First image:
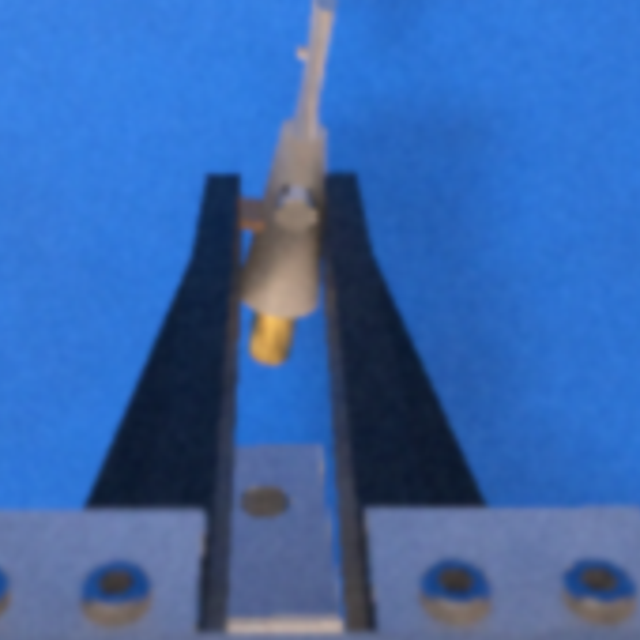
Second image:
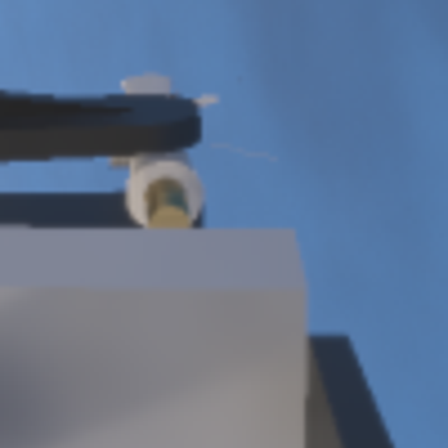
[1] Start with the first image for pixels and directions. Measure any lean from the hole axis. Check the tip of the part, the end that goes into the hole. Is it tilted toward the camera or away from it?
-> Away from it
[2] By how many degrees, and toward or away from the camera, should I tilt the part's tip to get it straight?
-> 4 degrees, toward the camera.
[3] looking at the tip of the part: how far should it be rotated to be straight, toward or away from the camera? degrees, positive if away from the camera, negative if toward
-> -4°
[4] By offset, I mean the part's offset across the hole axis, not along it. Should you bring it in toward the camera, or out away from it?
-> Out away from it
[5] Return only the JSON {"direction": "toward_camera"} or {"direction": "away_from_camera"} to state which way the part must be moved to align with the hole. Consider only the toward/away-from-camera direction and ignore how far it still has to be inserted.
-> {"direction": "away_from_camera"}
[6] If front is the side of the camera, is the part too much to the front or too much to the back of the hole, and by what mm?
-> Too much to the front, 1 mm.
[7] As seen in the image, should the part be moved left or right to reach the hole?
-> Left
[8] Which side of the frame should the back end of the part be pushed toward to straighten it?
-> Left
